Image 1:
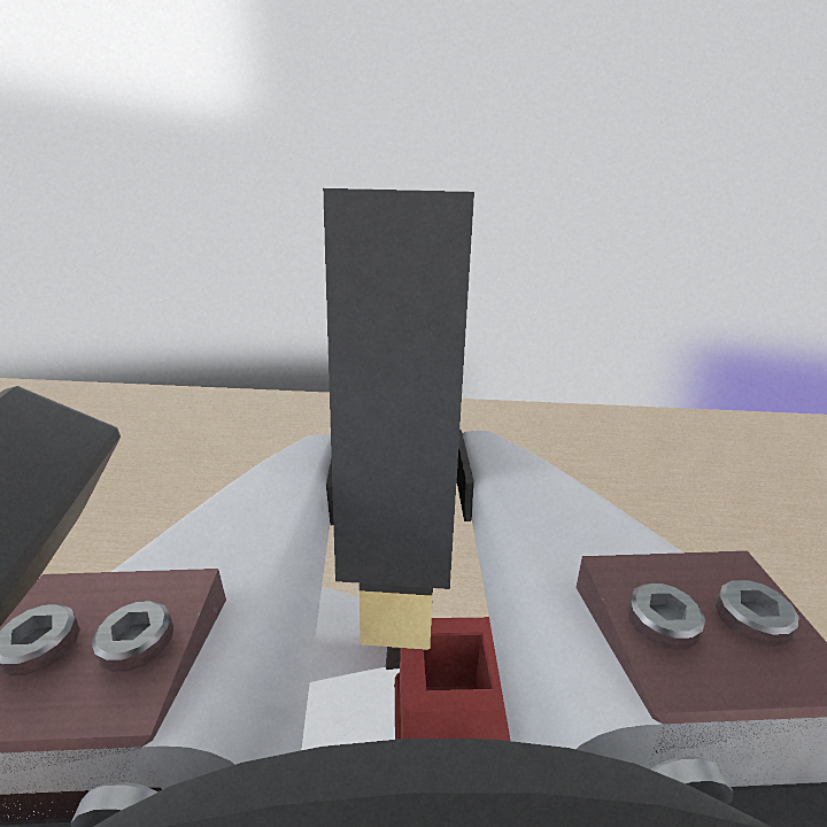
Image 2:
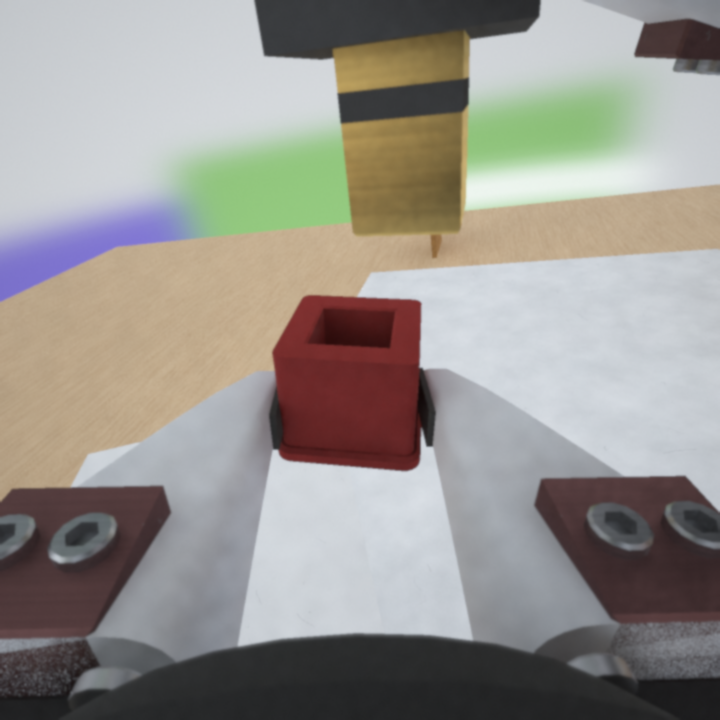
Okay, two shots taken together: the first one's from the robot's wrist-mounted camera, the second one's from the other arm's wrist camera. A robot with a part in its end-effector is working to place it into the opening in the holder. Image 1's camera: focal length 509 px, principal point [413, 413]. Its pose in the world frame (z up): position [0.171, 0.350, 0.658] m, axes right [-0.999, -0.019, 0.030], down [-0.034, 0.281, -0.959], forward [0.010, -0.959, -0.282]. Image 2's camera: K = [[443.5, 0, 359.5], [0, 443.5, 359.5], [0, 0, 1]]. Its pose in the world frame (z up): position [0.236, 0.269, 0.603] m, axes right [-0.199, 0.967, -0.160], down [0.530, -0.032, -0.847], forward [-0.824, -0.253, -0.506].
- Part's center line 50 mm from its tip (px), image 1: [402, 392]
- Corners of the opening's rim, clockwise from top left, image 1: [422, 634], [481, 633], [492, 687], [426, 689]
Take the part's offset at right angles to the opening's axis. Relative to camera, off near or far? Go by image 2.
Near
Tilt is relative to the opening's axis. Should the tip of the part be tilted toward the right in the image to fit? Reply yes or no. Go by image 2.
no
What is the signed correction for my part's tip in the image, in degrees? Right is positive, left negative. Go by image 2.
-5°
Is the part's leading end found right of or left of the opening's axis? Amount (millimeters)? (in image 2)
Right, 9.5 mm
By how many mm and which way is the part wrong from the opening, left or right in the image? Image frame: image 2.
9.5 mm right
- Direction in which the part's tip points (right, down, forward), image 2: [0.10, 0.85, 0.52]
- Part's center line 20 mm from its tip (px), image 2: [406, 45]
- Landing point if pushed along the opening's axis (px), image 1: [396, 702]
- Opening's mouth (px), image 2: [353, 324]
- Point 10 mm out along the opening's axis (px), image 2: [352, 277]
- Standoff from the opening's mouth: 24.7 mm
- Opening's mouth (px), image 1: [455, 659]
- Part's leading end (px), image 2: [413, 221]
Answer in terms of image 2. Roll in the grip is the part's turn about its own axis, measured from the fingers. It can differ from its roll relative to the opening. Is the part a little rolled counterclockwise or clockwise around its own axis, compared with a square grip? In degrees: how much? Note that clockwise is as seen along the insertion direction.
Clockwise, 6°
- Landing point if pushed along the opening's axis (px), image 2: [405, 369]
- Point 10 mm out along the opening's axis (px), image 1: [458, 630]
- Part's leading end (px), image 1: [398, 623]
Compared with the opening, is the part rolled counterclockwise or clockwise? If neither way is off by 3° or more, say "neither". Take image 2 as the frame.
Clockwise
